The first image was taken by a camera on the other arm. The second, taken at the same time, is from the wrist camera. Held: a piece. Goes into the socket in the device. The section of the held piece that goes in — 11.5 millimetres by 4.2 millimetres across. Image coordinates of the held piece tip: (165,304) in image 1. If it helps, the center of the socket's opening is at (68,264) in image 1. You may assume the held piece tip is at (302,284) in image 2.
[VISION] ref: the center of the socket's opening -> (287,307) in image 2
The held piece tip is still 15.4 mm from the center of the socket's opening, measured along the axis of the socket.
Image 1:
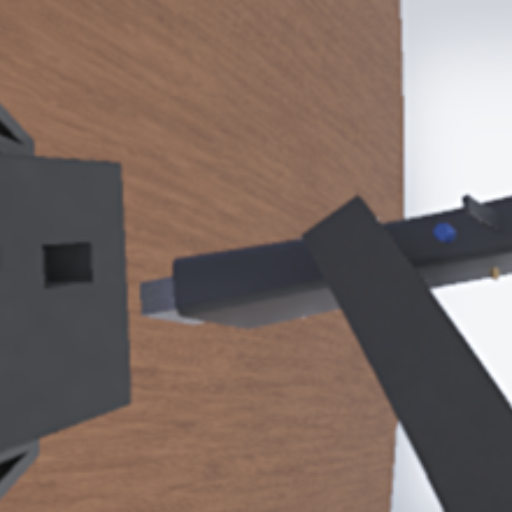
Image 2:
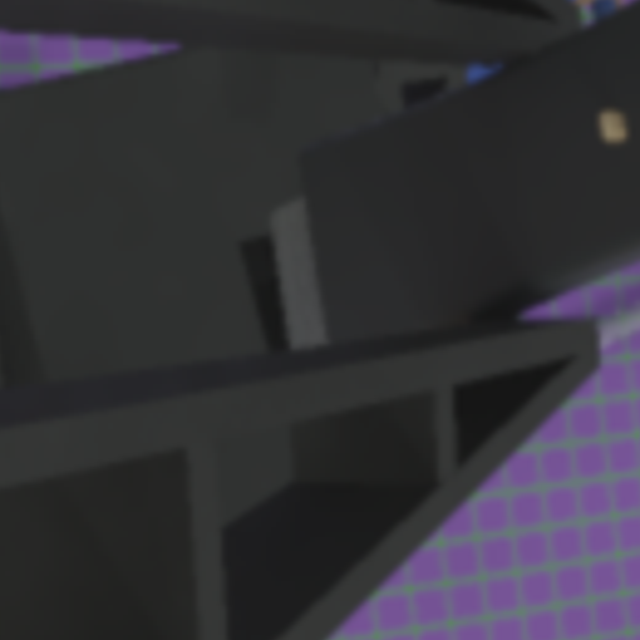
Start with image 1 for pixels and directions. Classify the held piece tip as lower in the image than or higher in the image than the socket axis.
lower

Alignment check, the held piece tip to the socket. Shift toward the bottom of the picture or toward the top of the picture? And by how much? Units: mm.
up, 5.5 mm

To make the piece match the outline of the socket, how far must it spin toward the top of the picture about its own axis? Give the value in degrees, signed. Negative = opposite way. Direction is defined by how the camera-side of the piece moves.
-12

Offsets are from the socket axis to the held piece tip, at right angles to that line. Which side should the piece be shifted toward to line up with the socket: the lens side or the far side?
the far side

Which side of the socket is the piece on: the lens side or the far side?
the lens side
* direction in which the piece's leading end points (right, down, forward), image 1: [-0.74, 0.17, 0.65]

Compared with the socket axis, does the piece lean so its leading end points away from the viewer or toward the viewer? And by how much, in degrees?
away, 8 degrees
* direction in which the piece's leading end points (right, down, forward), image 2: [-0.60, 0.30, 0.74]
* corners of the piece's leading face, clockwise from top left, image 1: (139,284), (187,294), (189,323), (141,315)
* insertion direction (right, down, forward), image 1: [-0.83, 0.02, 0.55]
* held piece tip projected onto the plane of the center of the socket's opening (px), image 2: (226,296)

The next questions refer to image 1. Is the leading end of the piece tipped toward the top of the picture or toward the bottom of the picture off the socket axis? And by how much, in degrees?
down, 9 degrees

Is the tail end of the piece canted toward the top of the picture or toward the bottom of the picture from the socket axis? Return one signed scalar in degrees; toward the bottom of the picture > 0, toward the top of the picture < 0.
-9
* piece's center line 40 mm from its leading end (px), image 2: (625,139)
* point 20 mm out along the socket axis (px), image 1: (203,260)
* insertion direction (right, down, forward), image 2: [-0.52, 0.14, 0.84]
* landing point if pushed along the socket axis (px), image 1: (61,304)
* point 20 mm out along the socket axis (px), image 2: (393,292)
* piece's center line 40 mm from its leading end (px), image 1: (465,246)

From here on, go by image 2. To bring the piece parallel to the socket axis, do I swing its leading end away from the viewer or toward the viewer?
away

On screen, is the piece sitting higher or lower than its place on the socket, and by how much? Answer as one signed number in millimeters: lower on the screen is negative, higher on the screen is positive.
+1.7 mm

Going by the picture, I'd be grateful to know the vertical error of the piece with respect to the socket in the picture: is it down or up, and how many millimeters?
Up, 1.7 mm
